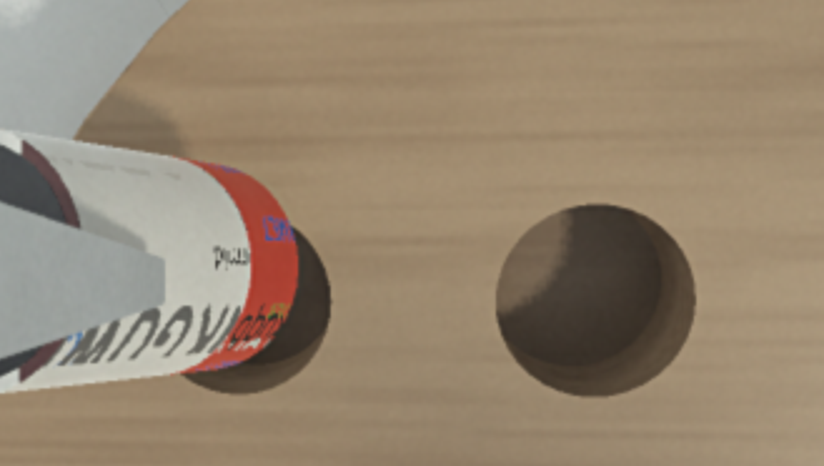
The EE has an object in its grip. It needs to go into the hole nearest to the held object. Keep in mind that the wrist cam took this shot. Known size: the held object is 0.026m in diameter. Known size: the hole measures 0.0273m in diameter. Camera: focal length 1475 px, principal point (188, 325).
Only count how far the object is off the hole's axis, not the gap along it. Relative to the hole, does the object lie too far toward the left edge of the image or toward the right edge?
It lies too far toward the left edge.
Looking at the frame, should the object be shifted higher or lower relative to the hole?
Lower
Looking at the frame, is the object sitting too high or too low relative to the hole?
Too high
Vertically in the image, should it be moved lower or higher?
Lower
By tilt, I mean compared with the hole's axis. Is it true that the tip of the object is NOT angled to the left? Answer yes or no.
yes
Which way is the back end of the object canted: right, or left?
It's canted left.
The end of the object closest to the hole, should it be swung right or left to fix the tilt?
It should be swung left.
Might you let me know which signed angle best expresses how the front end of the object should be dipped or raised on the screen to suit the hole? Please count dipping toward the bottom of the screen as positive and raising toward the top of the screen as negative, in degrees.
-5.4°
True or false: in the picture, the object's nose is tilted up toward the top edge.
False
